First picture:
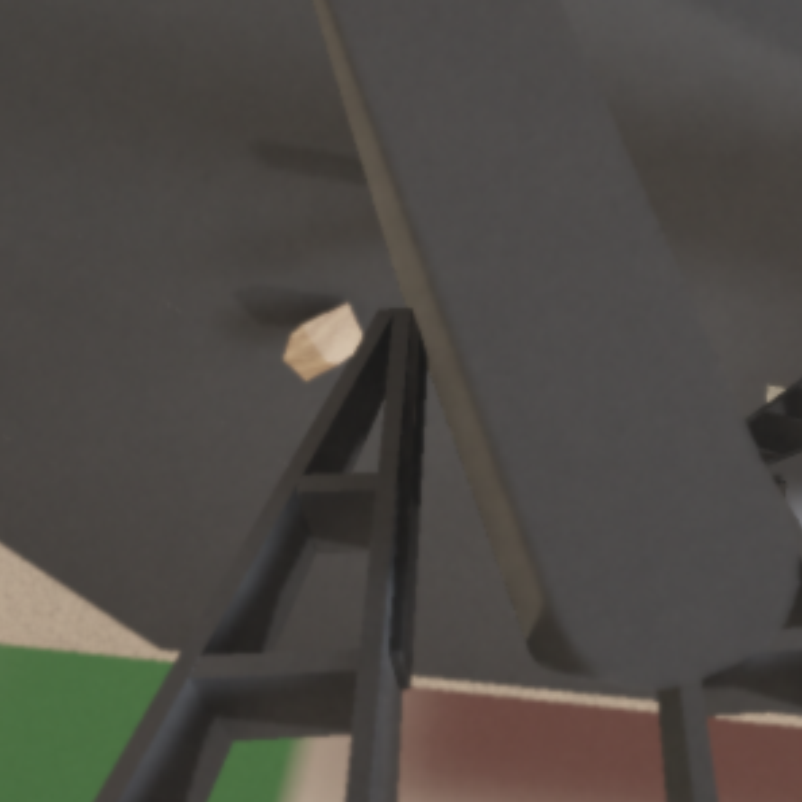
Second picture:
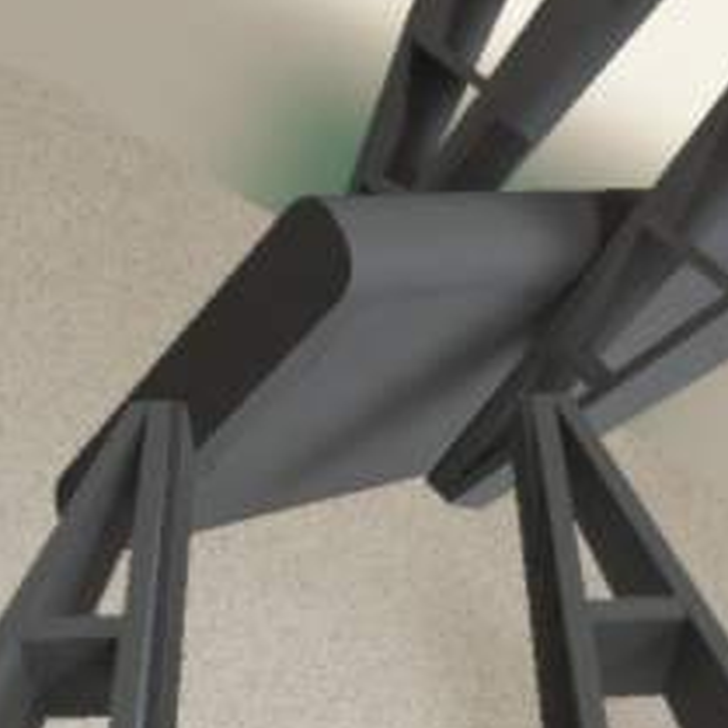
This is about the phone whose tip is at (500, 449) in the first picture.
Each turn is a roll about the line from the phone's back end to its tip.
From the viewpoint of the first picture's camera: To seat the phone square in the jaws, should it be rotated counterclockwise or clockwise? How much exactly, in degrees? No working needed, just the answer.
19.1° clockwise
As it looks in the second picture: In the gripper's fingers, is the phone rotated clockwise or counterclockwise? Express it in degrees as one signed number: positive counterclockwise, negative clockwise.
-19.1
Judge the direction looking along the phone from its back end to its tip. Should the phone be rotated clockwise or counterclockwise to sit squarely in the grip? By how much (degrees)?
19.1° clockwise
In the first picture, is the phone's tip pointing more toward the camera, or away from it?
Away
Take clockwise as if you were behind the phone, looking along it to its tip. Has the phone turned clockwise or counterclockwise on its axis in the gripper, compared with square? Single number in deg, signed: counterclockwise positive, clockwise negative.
19.1
